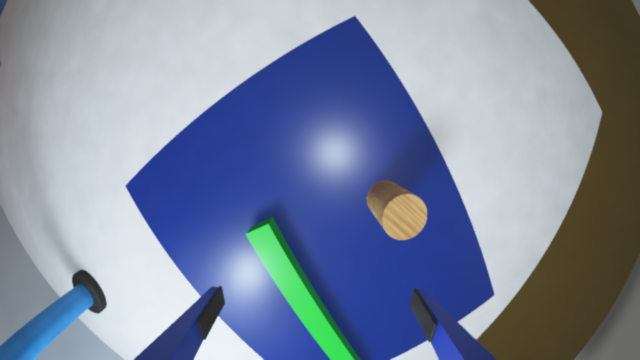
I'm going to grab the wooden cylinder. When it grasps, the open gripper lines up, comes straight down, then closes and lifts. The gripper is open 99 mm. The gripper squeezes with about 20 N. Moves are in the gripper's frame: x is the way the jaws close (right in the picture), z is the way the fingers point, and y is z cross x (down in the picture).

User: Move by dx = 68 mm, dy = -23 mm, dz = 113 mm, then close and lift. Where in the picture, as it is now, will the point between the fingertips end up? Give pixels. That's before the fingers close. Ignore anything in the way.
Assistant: (392, 202)

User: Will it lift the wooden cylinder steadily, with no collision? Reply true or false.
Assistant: true

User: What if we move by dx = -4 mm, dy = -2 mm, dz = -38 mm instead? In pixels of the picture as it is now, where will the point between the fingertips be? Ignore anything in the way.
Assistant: (306, 354)

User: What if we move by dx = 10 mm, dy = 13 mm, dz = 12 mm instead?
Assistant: (335, 305)

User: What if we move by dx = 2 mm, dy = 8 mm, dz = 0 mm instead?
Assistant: (321, 312)

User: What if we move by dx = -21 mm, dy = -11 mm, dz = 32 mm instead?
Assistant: (283, 254)
